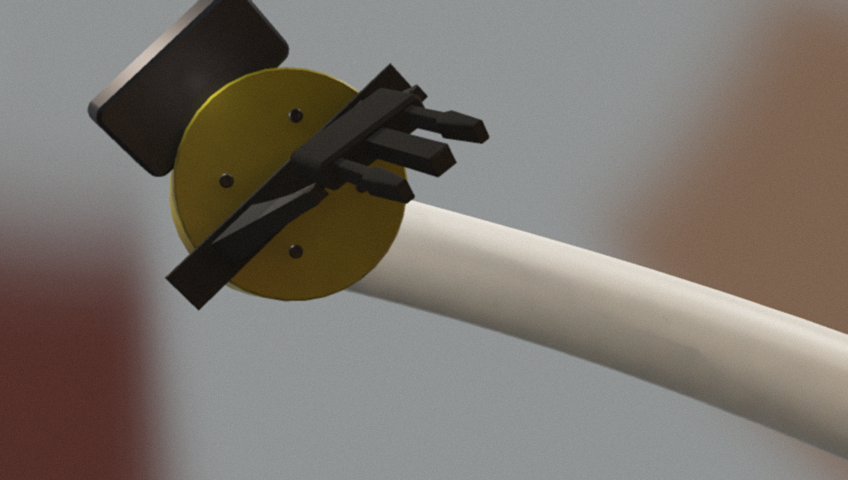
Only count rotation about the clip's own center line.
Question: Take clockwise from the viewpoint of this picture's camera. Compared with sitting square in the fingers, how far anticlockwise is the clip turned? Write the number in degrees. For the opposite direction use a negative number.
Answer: -8
